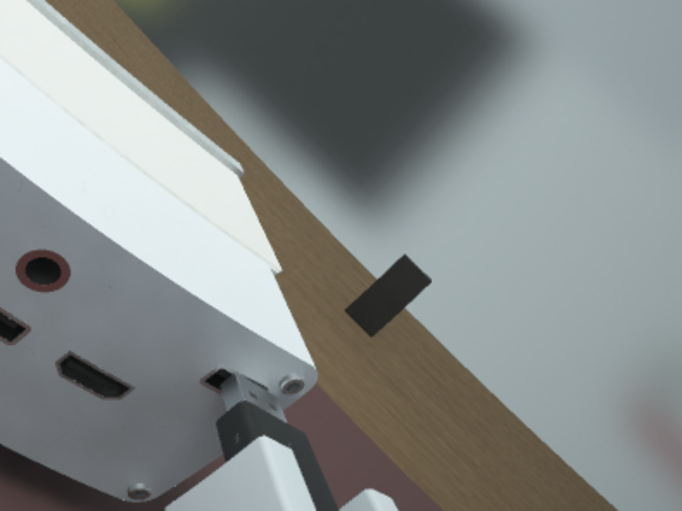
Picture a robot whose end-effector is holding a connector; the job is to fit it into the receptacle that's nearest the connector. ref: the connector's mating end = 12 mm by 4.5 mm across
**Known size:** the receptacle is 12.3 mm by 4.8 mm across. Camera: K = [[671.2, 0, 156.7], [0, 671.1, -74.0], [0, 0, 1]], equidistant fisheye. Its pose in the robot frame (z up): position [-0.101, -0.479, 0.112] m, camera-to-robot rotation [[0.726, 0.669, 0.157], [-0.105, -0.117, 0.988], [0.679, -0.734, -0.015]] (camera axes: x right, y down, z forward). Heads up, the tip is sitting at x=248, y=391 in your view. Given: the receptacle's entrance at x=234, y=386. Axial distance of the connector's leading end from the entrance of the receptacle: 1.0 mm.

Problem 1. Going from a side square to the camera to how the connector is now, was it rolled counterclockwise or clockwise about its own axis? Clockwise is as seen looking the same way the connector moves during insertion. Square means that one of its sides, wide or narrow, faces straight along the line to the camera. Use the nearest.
counterclockwise
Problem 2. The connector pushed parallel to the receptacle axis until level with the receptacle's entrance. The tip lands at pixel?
x=247, y=388
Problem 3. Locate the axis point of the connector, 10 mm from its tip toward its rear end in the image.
x=259, y=422
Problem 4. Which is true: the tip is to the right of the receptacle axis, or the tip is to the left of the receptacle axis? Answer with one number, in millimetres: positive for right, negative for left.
2.3
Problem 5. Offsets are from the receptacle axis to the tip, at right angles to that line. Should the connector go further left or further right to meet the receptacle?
left
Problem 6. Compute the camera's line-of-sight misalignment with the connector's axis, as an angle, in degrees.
40 degrees
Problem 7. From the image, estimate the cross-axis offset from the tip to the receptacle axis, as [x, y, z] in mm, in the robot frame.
[-2.7, 0.0, -1.0]
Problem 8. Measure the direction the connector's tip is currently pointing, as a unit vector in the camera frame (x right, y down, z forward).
[-0.08, 0.02, 1.00]
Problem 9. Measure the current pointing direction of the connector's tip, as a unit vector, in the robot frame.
[0.11, 0.99, -0.08]
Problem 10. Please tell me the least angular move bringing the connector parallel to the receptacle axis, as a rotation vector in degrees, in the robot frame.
[5, 0, 7]
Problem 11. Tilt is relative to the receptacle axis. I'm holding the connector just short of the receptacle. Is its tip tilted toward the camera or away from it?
Away from the camera.
